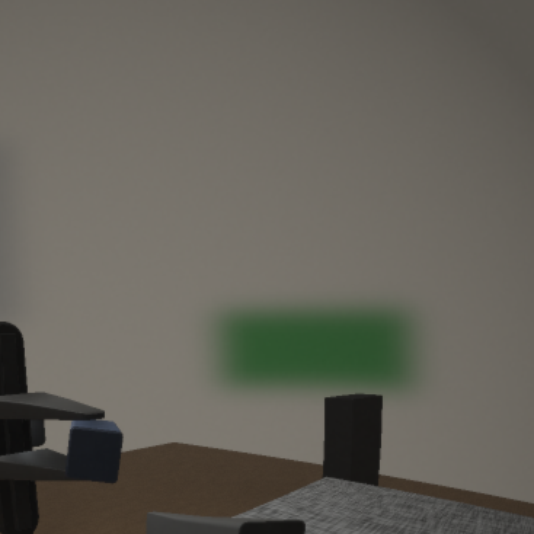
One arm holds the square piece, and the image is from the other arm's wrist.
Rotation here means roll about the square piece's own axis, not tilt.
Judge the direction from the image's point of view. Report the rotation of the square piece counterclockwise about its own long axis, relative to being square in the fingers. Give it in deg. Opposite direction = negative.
-11
